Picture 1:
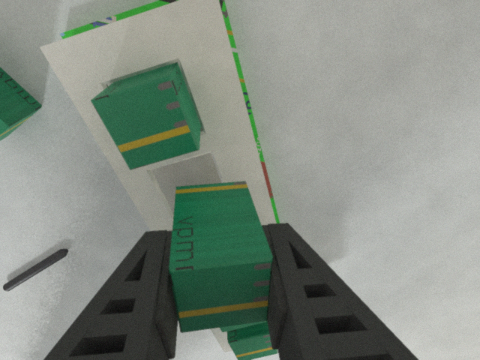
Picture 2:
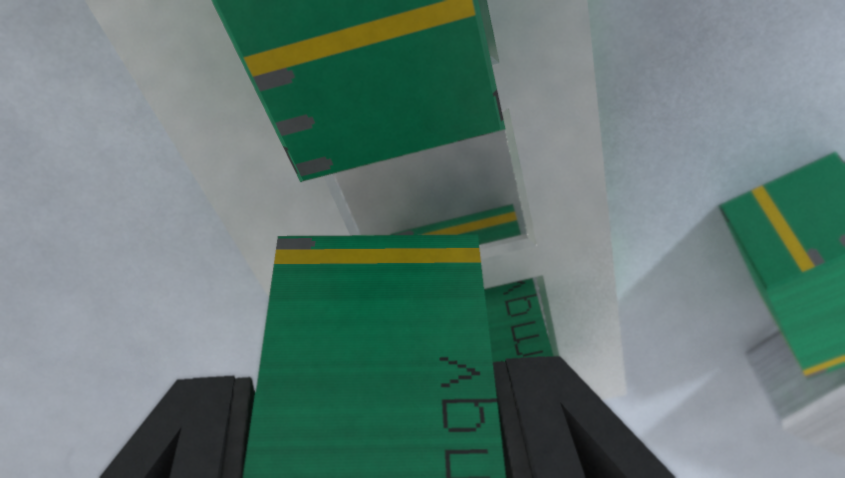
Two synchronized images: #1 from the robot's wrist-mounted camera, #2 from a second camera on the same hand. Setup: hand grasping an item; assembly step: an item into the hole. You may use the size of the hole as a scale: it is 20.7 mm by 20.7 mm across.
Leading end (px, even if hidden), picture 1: (212, 211)
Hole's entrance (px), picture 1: (191, 187)
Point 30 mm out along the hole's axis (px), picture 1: (185, 254)
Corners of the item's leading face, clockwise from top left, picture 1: (177, 187), (243, 181), (243, 232), (184, 238)
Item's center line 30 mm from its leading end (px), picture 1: (223, 296)
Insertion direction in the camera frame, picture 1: [-0.08, -0.52, 0.85]
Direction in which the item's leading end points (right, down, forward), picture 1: [-0.14, -0.48, 0.86]
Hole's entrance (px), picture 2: (434, 205)
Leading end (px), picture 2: (380, 294)
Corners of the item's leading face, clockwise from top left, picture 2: (283, 235), (472, 234), (461, 343), (302, 345)
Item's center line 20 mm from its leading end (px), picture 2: (378, 468)
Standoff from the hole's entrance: 13.7 mm
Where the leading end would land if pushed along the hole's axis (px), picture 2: (374, 210)
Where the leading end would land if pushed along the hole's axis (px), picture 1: (212, 186)
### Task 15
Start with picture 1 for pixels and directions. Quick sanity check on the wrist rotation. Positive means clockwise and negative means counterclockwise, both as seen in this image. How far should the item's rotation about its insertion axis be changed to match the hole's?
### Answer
-15.2°
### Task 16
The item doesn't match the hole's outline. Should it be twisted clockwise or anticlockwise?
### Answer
anticlockwise
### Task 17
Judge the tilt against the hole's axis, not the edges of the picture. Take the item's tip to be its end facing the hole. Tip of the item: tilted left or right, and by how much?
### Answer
Left by 3.1°
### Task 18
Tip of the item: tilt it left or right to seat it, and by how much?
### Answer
Right by 3.1°
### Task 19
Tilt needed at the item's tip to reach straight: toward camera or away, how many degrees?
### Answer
Toward, 2.8°
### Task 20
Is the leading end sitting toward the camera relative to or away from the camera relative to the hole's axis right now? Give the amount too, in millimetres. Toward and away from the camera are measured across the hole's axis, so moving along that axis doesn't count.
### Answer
Toward, 1.0 mm
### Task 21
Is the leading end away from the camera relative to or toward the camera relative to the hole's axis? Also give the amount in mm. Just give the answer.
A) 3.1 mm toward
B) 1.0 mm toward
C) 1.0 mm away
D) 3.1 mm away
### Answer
B
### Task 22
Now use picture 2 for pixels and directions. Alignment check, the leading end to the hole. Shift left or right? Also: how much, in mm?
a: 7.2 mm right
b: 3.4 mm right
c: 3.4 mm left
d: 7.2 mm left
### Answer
a
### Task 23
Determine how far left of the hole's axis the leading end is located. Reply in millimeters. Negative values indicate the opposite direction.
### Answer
7.2
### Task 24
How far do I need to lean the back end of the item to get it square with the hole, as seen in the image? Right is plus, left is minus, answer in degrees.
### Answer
3.5°
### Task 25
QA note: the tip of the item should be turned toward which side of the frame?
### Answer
Left
